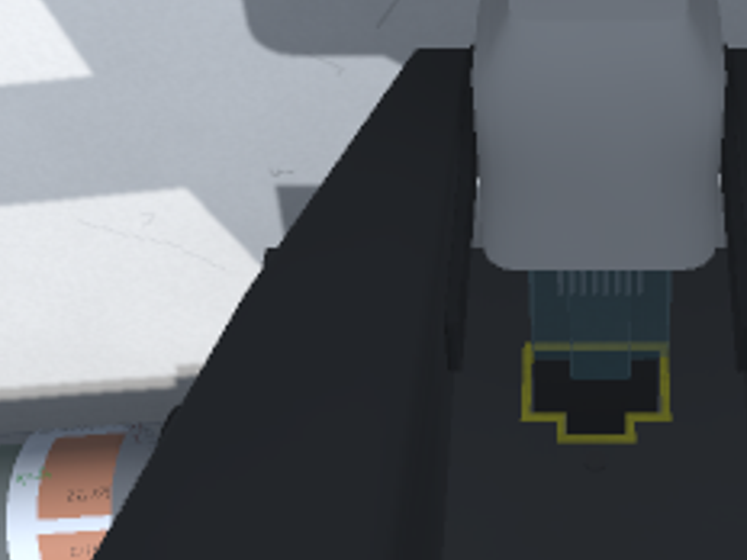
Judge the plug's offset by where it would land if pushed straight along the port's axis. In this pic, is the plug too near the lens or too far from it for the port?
Too near
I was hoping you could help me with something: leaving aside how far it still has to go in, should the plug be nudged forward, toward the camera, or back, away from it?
back
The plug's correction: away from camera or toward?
Away from the camera.
